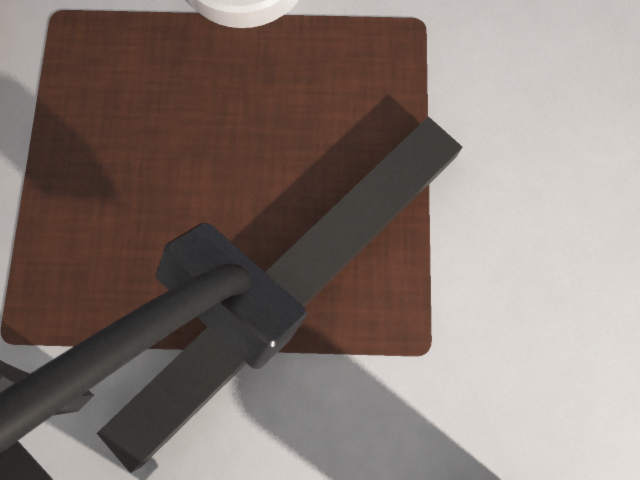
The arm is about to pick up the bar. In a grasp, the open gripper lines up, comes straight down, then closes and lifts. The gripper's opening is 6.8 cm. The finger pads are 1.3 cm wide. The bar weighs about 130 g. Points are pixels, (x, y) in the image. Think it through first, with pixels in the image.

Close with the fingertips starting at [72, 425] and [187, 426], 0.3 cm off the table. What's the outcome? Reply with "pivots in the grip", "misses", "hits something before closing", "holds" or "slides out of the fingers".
Way in: a finger hits the bar at [183, 417].
Answer: hits something before closing
